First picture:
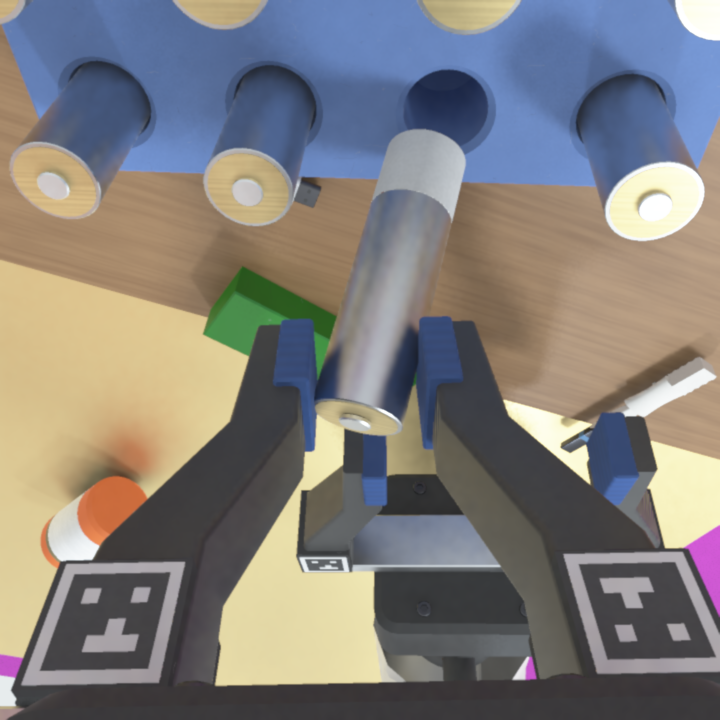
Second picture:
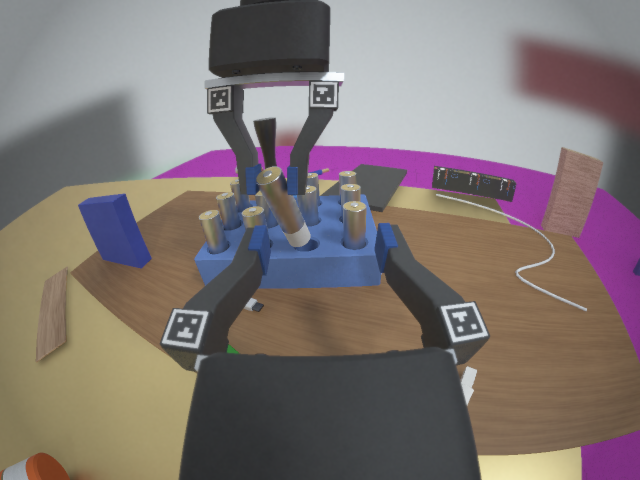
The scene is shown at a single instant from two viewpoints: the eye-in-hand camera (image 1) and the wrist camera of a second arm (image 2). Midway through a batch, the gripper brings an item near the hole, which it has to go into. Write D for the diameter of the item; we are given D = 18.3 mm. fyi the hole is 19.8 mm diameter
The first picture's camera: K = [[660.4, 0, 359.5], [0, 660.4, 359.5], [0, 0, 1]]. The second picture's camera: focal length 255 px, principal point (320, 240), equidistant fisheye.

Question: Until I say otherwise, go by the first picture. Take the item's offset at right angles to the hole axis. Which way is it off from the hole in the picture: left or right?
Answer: Left
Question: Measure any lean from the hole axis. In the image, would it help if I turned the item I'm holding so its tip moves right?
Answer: No
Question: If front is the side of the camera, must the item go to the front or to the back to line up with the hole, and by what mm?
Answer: To the front, 5.3 mm.
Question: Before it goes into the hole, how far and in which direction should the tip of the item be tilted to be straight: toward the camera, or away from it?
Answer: 17° away from the camera
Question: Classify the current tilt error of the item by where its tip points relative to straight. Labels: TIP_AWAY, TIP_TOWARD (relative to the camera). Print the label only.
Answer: TIP_TOWARD
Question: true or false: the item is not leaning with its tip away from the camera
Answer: true
